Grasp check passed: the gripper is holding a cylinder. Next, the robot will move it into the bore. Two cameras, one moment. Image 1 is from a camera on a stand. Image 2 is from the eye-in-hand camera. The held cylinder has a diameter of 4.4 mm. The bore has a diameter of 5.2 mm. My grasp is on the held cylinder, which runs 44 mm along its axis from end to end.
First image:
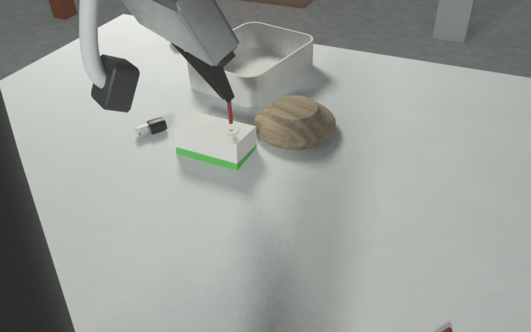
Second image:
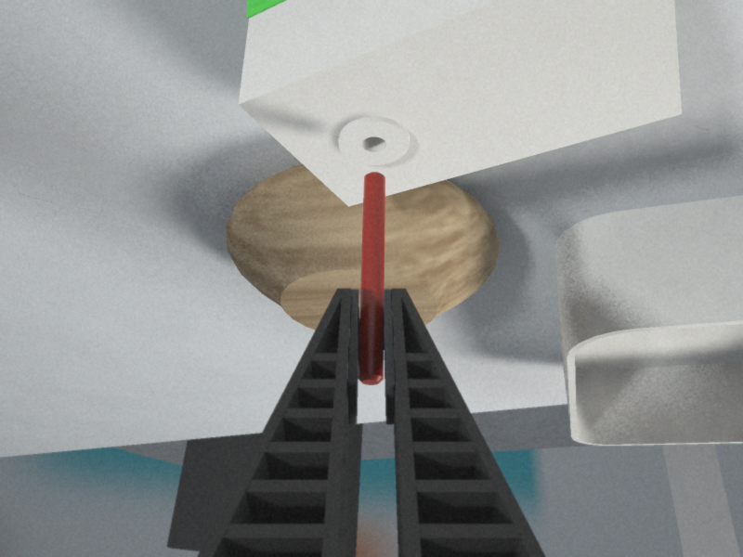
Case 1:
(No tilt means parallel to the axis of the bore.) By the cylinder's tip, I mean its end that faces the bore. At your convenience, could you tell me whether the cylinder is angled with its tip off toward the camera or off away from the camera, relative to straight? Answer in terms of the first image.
Away

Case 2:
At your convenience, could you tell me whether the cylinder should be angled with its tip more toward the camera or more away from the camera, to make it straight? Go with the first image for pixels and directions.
Toward

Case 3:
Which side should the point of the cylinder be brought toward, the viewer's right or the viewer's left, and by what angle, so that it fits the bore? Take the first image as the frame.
The viewer's left, 3°
